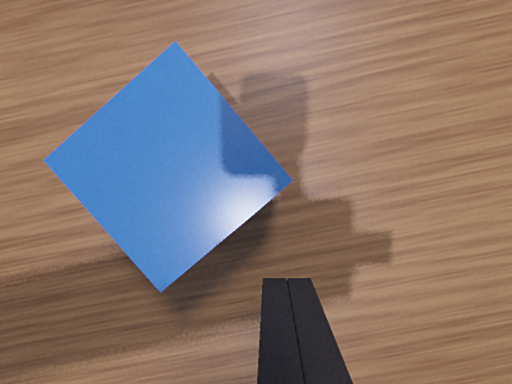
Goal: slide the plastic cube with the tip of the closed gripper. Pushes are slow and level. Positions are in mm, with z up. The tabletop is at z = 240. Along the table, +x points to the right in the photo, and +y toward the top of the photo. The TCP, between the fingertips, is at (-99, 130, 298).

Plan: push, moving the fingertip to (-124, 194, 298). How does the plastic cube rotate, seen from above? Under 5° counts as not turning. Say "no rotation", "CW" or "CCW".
CCW
